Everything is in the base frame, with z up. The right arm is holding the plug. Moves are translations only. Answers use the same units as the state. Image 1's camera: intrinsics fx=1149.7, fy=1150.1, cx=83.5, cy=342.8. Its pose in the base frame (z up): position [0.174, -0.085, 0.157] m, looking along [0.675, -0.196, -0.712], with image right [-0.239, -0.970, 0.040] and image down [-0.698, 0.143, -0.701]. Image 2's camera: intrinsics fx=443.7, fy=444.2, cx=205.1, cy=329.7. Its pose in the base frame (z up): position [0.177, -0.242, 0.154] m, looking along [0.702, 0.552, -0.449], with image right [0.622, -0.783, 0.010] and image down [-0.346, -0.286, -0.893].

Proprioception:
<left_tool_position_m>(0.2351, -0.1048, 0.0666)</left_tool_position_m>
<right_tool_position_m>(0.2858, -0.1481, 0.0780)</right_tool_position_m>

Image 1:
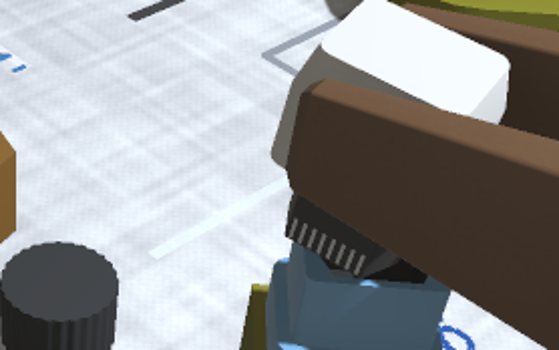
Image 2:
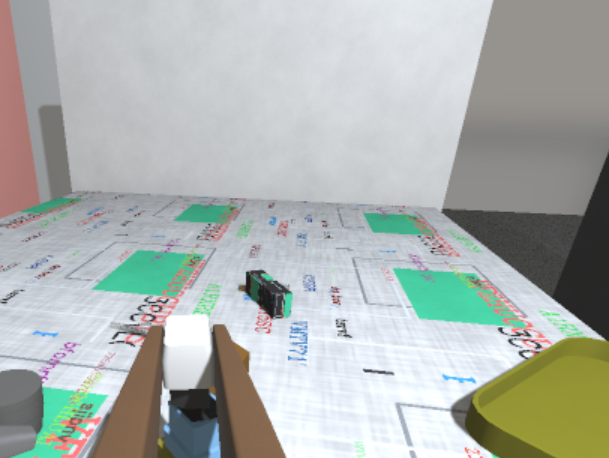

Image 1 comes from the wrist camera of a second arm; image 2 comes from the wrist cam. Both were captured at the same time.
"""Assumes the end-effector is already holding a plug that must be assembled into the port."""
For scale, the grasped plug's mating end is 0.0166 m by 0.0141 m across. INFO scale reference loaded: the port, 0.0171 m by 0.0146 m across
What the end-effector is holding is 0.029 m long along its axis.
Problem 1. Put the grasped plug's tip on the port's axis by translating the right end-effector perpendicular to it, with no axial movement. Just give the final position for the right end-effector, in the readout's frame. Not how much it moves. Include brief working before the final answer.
Now at (0.2858, -0.1481, 0.0780)
Move by (-0.0001, -0.0049, 0.0000)
x: 0.2858 - 0.0001 = 0.2857
y: -0.1481 - 0.0049 = -0.1530
z: 0.0780 + 0.0000 = 0.0780
Answer: (0.2857, -0.1530, 0.0780)
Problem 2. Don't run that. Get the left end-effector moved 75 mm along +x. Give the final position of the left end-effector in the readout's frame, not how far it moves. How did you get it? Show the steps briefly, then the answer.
Now at (0.2351, -0.1048, 0.0666)
Move by (0.0750, 0.0000, 0.0000)
x: 0.2351 + 0.0750 = 0.3101
y: -0.1048 + 0.0000 = -0.1048
z: 0.0666 + 0.0000 = 0.0666
Answer: (0.3101, -0.1048, 0.0666)
